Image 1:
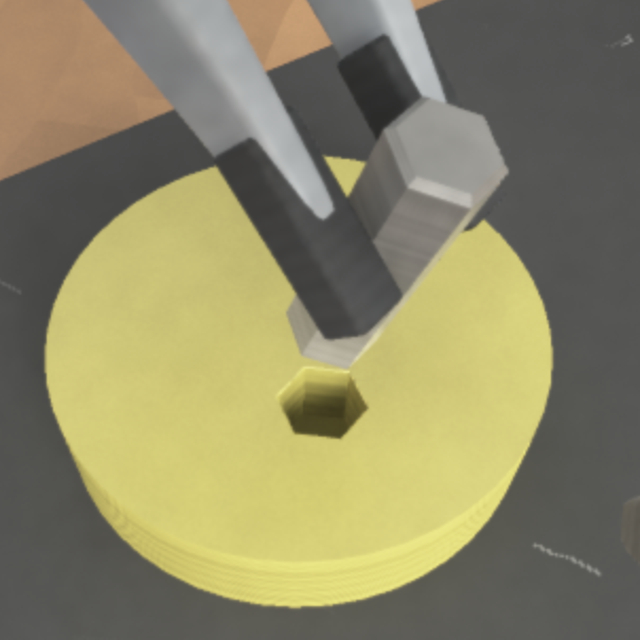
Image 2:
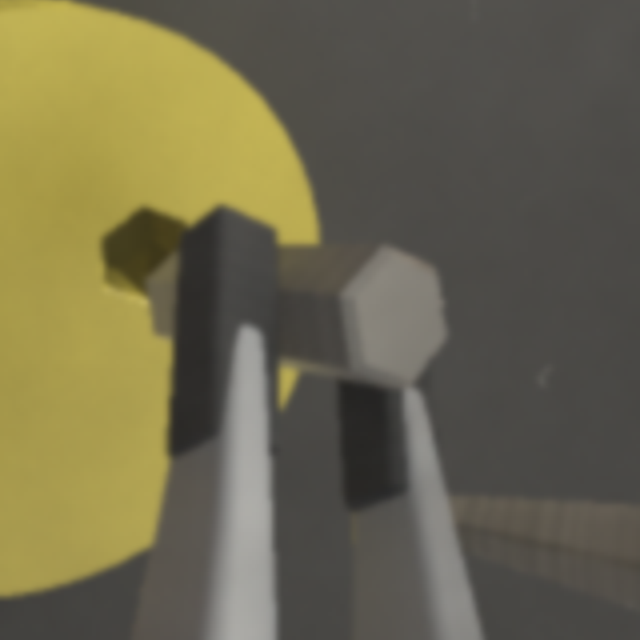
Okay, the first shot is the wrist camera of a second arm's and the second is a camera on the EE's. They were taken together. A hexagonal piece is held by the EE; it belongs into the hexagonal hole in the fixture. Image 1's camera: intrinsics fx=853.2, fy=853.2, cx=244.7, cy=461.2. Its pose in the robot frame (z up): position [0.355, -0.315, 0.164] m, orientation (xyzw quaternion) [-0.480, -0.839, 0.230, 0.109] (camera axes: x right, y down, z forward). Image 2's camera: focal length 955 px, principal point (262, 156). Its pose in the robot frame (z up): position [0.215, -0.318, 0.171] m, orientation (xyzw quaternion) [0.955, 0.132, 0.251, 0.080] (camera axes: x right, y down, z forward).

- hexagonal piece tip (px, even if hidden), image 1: (329, 329)
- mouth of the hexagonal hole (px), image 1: (322, 401)
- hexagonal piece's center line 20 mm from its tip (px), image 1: (373, 262)
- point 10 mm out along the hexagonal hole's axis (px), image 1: (324, 368)
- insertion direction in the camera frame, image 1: [0.04, 0.49, 0.87]
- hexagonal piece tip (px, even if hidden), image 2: (188, 297)
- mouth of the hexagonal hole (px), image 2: (146, 254)
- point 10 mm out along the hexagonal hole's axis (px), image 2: (170, 275)
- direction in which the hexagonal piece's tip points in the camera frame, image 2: [-0.55, 0.07, 0.83]
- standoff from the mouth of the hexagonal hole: 19 mm
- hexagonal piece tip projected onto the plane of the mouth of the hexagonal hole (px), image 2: (140, 254)
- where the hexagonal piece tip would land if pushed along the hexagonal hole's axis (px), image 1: (324, 397)
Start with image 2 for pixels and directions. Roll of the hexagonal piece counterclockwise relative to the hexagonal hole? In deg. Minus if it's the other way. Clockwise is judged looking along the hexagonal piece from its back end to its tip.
-2
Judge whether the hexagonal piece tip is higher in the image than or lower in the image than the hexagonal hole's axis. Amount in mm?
0 mm
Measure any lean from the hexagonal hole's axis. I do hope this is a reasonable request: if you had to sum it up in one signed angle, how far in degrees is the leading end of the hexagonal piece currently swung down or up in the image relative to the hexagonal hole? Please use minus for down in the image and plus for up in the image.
-16°
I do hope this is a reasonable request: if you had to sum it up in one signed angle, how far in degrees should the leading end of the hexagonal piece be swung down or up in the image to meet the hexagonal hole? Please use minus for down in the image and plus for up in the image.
+16°
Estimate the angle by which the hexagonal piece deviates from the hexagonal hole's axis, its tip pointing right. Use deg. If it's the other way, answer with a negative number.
-7
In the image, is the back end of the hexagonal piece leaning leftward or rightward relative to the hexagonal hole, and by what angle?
Rightward, 7°
